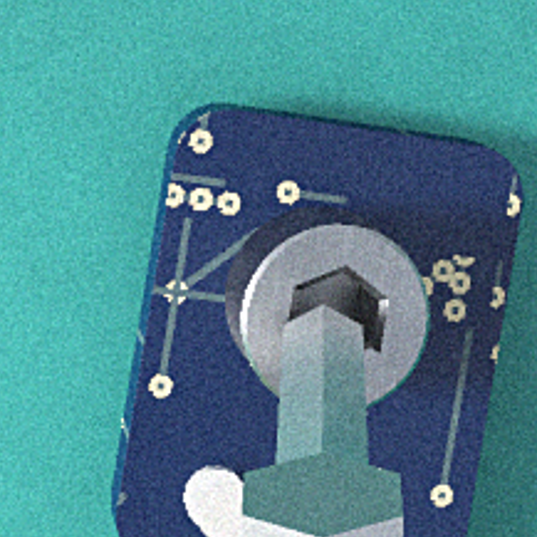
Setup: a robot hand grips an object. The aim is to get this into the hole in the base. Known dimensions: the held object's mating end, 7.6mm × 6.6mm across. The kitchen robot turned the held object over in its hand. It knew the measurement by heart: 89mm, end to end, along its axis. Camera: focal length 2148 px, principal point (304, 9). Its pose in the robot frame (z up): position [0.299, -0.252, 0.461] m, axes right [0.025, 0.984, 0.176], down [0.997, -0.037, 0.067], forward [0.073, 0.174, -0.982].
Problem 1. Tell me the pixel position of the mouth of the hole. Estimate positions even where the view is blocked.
(337, 320)
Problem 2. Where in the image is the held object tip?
(322, 344)
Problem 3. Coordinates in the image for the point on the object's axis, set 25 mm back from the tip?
(322, 483)
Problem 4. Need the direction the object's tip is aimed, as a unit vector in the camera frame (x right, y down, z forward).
[0.01, -0.25, 0.97]
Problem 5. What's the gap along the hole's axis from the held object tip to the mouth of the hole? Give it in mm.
1.0 mm
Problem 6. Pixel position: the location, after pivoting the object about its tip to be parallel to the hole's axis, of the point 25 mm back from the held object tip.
(387, 421)
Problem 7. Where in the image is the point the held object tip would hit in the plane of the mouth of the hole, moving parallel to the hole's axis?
(320, 342)
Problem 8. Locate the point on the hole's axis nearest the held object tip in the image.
(339, 323)
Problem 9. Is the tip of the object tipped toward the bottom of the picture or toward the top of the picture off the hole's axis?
up
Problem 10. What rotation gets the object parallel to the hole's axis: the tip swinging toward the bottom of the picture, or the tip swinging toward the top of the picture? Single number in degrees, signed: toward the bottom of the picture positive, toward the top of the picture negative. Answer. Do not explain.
10.4
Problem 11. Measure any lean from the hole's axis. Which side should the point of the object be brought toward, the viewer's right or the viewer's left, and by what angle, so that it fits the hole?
The viewer's left, 10.6°
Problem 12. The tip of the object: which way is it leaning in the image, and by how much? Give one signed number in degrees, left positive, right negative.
-10.6°
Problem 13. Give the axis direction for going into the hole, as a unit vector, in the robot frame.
[0.00, 0.00, -1.00]
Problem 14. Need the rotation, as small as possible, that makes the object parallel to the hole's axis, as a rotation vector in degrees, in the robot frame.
[-11, -10, 0]
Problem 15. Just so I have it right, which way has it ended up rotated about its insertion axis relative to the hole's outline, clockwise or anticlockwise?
Anticlockwise
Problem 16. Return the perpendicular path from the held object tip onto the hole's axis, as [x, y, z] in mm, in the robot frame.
[-1.7, 1.5, 0.0]
